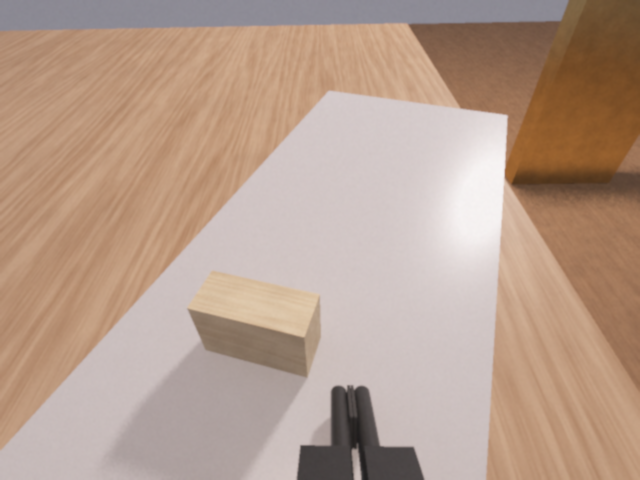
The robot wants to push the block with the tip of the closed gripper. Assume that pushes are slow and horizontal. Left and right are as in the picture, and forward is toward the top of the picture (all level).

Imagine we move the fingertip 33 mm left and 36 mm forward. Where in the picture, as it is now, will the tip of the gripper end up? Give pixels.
(284, 334)

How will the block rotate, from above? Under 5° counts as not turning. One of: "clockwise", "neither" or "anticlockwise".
anticlockwise

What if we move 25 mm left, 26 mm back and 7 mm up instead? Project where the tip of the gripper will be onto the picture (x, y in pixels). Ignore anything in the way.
(293, 455)

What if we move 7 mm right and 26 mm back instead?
(369, 461)
